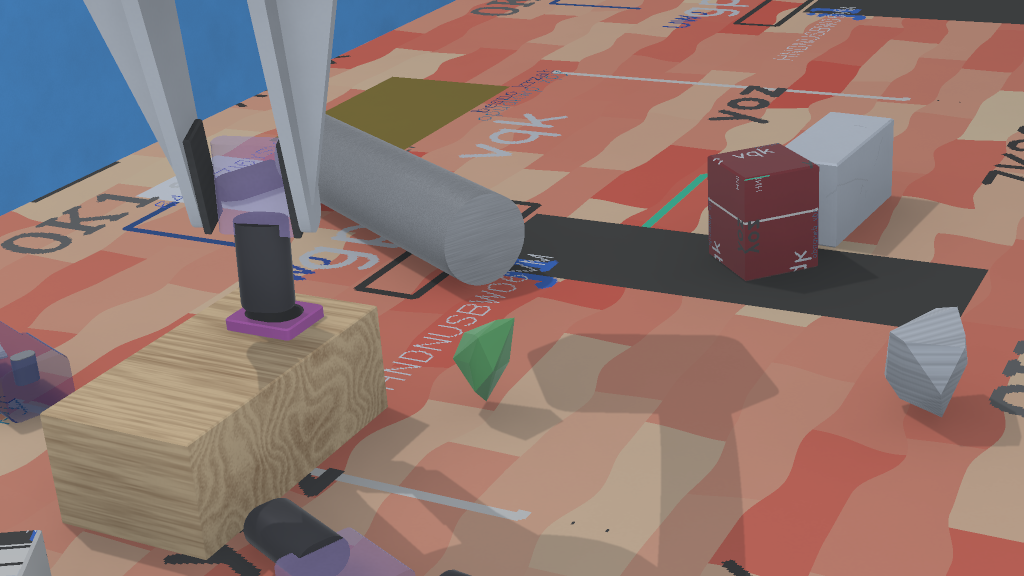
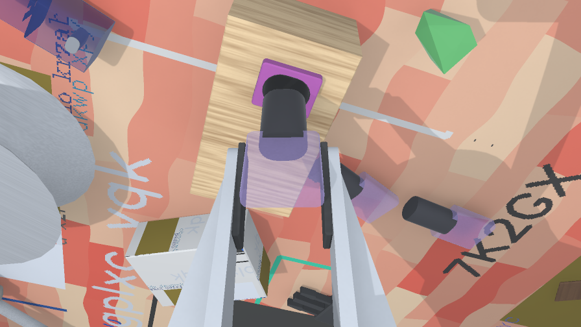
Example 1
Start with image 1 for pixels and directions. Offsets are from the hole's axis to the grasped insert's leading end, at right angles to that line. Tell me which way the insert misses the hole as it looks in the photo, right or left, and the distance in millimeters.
Left, 1.2 millimeters
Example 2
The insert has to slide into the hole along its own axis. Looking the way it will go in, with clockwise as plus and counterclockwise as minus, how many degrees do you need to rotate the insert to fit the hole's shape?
+18°
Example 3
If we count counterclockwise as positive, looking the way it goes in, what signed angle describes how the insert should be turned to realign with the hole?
-18°
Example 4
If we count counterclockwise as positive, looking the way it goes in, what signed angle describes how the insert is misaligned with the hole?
18°
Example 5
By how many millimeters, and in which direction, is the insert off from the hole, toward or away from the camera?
1.5 mm toward the camera
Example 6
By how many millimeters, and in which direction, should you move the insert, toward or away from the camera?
1.5 mm away from the camera
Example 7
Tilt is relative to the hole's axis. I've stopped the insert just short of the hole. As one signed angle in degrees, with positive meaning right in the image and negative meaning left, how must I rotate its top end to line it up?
-2°
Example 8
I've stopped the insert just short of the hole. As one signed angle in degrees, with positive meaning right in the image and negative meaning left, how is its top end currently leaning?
2°
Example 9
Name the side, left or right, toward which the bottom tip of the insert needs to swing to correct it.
right
